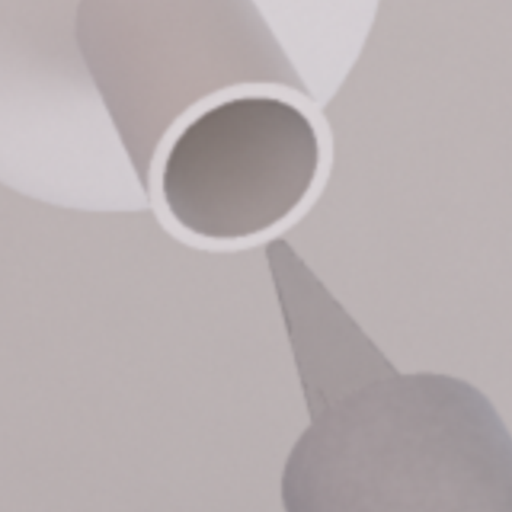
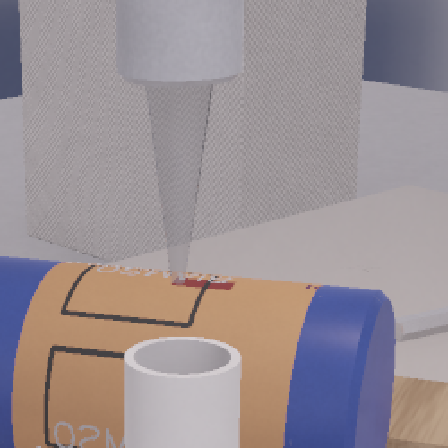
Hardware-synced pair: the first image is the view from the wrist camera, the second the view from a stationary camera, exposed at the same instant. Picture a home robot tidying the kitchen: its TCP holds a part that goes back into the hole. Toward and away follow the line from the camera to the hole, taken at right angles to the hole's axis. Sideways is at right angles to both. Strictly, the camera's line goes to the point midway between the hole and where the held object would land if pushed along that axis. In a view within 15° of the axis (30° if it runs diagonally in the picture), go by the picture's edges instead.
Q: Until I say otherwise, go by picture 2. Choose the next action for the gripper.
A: It's lined up and straight, so slide it straight in.
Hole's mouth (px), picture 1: [240, 169]
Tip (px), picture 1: [276, 248]
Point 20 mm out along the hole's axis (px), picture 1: [304, 288]
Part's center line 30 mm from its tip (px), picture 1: [385, 454]
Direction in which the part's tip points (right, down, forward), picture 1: [-0.16, -0.69, 0.71]
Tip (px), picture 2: [178, 281]
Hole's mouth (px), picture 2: [182, 356]
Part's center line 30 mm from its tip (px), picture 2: [179, 81]
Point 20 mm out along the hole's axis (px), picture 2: [183, 230]
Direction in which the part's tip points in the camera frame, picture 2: [0.03, 0.93, 0.36]
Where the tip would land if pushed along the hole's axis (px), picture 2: [177, 357]
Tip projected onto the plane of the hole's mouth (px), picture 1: [239, 178]

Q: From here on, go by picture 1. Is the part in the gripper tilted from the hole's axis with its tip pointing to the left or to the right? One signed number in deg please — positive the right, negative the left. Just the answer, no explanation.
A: 0
